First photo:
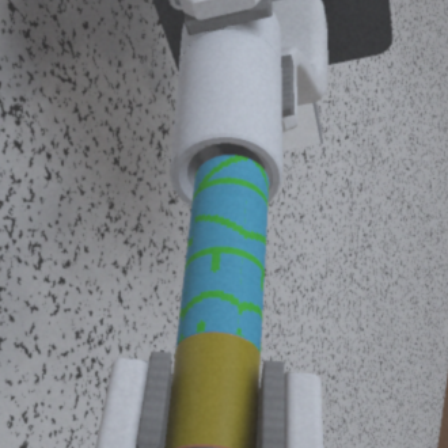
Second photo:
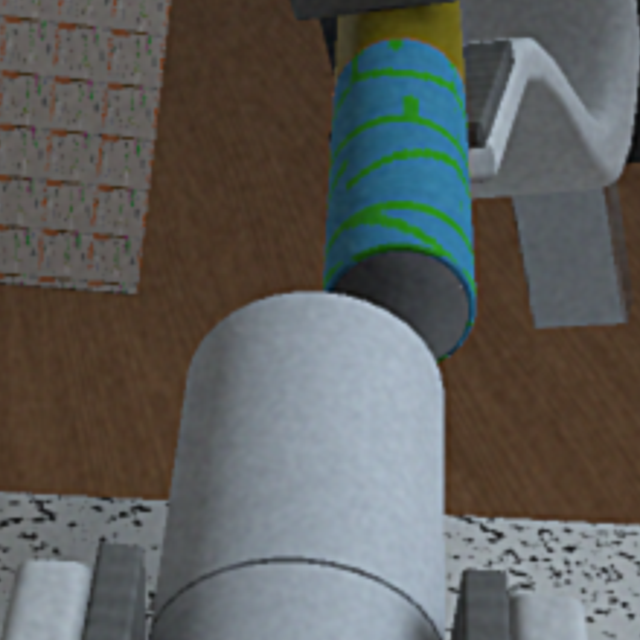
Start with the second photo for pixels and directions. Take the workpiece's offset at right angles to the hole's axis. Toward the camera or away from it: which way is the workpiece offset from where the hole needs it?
Toward

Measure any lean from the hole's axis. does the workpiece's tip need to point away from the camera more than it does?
yes

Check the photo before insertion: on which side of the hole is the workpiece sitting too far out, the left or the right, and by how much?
The right, 5.4 mm

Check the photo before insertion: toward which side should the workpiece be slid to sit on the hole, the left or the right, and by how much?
The left, 5.4 mm

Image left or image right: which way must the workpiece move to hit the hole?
Image left
